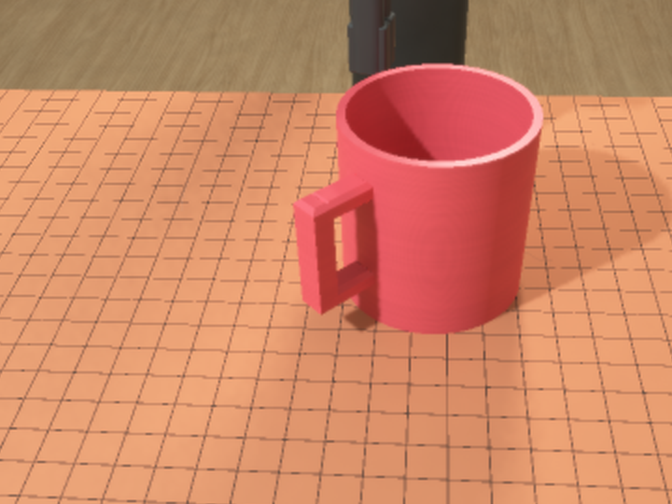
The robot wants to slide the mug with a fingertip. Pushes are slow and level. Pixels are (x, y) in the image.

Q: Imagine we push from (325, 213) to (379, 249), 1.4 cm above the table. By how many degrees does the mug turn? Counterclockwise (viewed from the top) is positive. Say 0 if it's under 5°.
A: 15
